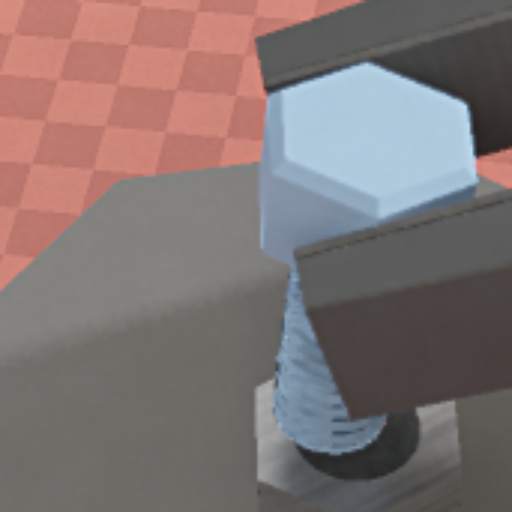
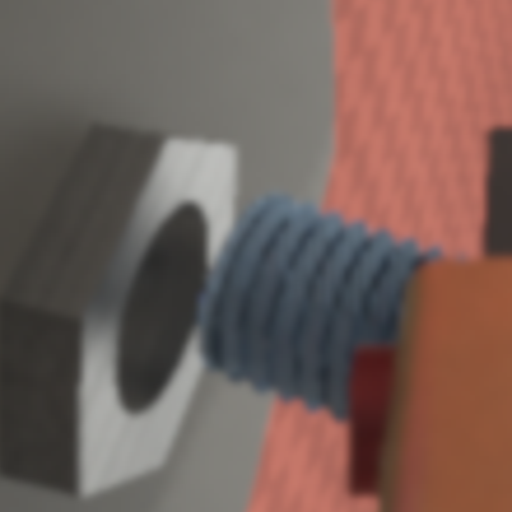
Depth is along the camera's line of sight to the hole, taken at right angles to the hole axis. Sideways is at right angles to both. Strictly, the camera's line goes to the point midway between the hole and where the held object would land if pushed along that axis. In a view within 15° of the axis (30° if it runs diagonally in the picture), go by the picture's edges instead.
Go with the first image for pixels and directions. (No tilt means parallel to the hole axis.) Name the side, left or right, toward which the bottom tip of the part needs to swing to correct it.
right
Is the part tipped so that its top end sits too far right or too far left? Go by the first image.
right
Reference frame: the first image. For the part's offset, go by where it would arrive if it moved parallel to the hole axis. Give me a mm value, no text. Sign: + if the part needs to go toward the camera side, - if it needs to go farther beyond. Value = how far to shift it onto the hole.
-1
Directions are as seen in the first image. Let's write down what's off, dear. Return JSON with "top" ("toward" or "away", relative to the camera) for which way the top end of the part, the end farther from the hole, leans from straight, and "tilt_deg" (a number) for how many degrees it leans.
{"top": "away", "tilt_deg": 4}
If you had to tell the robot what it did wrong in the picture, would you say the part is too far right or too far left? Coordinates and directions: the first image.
I'd say it's too far left.
